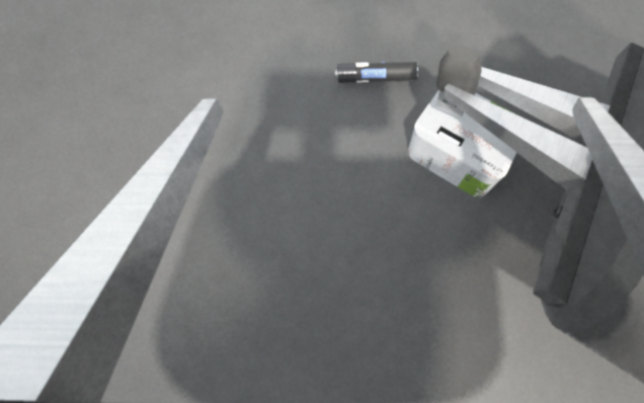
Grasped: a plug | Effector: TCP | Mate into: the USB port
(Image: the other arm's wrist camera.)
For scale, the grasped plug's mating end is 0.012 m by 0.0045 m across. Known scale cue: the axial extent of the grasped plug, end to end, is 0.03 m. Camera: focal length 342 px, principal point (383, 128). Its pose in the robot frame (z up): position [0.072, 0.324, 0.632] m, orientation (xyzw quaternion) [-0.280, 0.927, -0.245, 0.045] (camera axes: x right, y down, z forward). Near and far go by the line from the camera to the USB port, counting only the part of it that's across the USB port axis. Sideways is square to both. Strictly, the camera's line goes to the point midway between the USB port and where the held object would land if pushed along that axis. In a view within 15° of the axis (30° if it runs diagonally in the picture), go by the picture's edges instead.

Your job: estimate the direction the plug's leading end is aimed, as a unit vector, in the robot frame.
[-0.15, 0.13, -0.98]

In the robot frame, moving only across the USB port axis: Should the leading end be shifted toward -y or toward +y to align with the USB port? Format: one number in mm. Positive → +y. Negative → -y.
6

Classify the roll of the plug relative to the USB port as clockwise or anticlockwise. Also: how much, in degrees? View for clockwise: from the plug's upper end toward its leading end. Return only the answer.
anticlockwise, 1 degree

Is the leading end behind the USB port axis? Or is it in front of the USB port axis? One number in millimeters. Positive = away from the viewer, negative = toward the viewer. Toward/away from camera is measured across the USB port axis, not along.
7

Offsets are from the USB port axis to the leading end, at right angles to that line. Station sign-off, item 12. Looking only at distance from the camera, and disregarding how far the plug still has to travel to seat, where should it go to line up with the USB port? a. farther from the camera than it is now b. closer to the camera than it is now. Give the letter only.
b

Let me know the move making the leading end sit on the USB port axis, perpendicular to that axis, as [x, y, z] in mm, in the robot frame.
[-5.2, 6.0, 0.0]

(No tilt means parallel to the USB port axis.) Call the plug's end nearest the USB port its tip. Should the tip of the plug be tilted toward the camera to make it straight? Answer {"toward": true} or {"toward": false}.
{"toward": false}

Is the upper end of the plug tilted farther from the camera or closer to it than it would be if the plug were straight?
farther

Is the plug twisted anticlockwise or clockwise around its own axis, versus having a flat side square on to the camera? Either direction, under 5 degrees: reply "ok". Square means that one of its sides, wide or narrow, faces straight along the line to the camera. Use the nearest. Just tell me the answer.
clockwise

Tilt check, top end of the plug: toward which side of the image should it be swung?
Right

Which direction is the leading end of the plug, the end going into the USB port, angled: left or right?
right

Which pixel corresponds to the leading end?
(450, 109)

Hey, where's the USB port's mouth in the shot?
(450, 136)

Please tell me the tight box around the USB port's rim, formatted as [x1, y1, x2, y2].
[435, 125, 465, 147]

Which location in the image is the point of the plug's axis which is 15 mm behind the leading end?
(456, 83)

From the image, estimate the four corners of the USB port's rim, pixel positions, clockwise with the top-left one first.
(440, 125), (465, 139), (460, 147), (435, 133)

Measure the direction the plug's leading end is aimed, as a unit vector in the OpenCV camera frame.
[0.00, 0.64, 0.77]

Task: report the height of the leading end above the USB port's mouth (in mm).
9 mm

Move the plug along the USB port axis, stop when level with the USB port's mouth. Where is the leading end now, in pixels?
(446, 120)

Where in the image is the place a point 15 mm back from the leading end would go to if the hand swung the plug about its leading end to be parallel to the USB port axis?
(459, 89)
